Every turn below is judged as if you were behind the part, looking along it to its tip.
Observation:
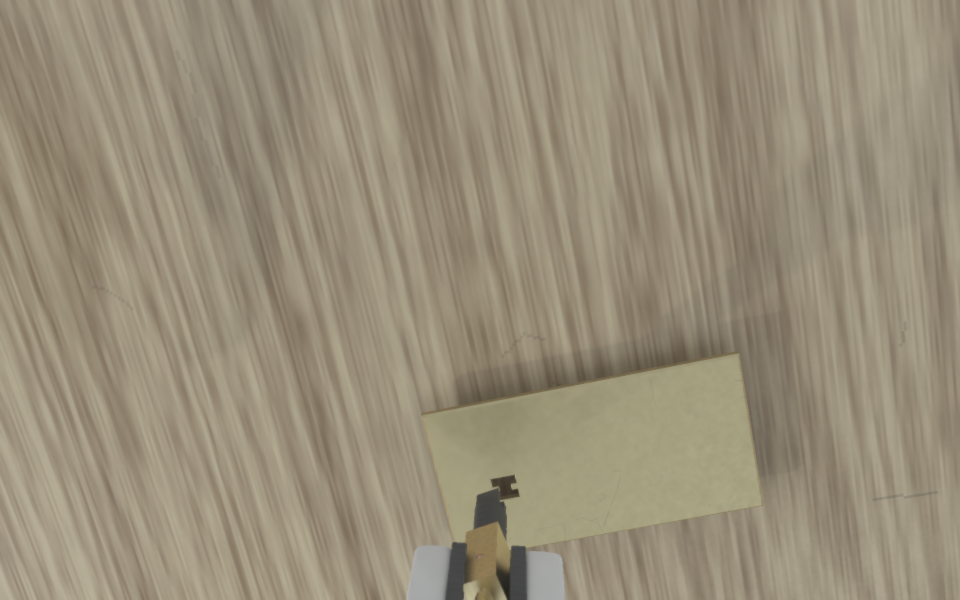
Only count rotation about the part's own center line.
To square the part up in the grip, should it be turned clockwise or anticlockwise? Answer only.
clockwise
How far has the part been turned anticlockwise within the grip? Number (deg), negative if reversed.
24
